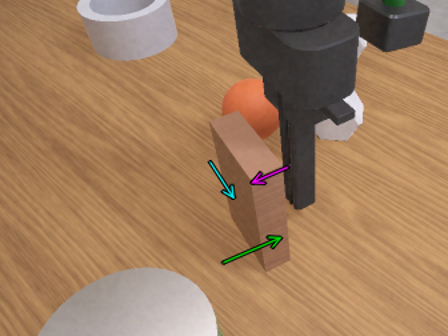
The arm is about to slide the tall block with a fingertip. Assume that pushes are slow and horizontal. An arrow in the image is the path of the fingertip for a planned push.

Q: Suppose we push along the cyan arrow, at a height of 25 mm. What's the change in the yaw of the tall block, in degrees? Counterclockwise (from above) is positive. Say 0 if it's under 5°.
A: 0
